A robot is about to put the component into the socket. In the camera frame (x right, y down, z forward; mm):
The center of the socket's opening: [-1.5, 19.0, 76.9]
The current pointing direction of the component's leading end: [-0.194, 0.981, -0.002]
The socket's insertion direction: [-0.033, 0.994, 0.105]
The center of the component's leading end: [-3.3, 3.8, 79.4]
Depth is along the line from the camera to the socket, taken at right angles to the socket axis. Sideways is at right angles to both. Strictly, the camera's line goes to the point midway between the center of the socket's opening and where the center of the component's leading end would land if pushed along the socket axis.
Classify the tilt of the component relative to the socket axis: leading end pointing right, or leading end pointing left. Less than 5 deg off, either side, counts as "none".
Left
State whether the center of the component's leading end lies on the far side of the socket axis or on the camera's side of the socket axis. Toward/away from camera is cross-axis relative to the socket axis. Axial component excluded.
Far side
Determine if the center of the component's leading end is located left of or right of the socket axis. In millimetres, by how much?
Left, 2.2 mm
